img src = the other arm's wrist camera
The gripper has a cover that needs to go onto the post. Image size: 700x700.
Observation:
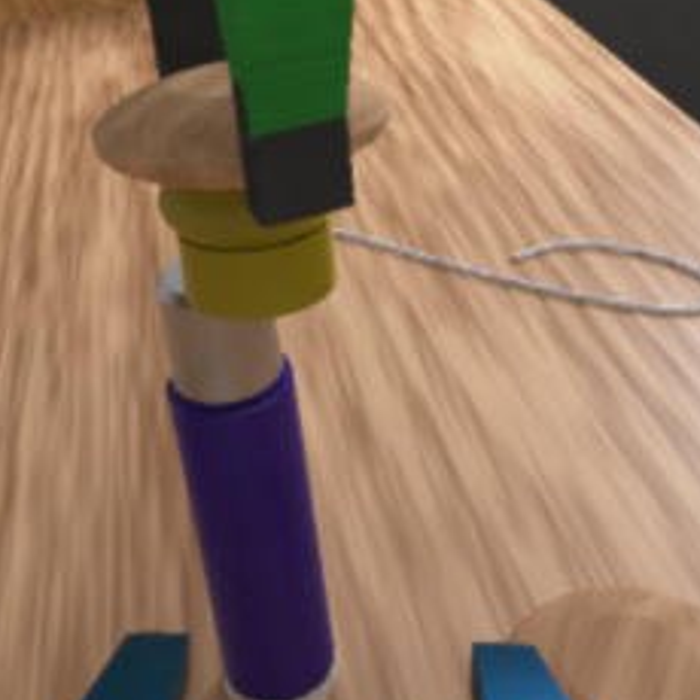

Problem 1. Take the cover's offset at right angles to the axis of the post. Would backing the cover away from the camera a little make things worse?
No

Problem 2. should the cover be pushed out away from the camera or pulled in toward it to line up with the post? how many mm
pushed out away from the camera, 13.7 mm

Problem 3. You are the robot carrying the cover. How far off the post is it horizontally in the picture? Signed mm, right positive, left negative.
+9.9 mm

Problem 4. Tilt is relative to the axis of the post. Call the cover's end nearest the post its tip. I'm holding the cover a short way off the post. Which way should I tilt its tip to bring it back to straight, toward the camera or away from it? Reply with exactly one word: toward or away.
away

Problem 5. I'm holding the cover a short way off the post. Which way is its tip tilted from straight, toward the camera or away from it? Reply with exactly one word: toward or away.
toward
